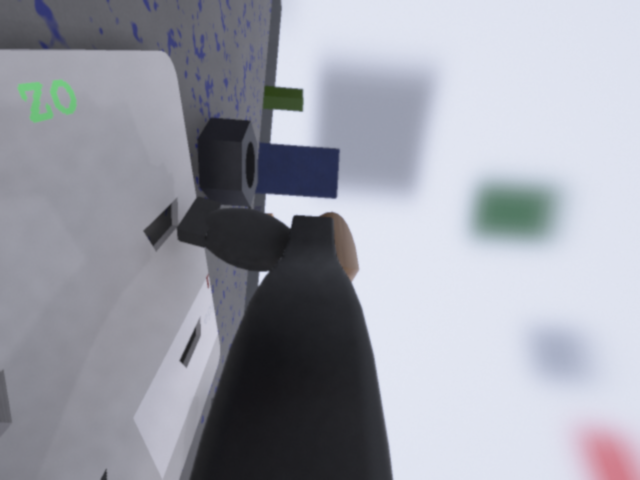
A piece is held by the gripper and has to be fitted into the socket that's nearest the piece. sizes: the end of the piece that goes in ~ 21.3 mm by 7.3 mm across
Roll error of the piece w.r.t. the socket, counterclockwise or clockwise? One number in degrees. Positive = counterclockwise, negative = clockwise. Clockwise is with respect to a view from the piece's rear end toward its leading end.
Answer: 5
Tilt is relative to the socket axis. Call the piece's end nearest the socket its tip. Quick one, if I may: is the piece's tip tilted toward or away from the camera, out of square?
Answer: Toward
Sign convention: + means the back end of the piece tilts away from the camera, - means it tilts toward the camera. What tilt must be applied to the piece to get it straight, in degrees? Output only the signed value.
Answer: -11
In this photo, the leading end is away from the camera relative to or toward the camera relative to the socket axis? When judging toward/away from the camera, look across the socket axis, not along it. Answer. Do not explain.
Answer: away
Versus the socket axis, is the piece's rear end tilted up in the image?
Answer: no
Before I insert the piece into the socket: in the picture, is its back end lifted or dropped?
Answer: Dropped
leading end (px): (186, 219)
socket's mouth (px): (165, 225)
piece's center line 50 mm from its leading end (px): (321, 257)
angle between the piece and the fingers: 93°
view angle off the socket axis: 65°
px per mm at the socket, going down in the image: 3.0
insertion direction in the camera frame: [-1.00, -0.06, -0.04]
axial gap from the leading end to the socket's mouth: 6 mm
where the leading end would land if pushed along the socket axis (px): (169, 218)
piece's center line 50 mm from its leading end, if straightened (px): (330, 228)
